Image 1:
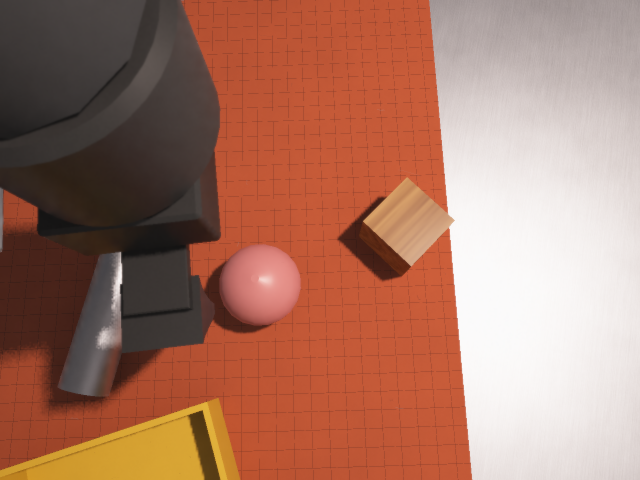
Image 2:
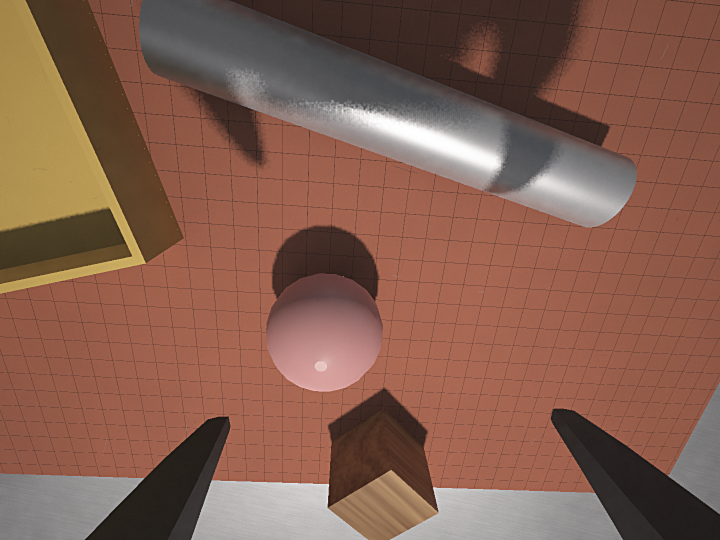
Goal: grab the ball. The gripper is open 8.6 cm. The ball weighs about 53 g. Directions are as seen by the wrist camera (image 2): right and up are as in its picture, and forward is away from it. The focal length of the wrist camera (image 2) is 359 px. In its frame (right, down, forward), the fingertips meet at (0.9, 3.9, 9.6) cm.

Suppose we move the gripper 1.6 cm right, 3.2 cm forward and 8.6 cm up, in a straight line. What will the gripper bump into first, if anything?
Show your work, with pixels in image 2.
Path of the gripper's tip: (392, 417) to (429, 138)
Height above the table: 10.4 cm to 4.3 cm
Nothing is in the way.
Answer: Nothing
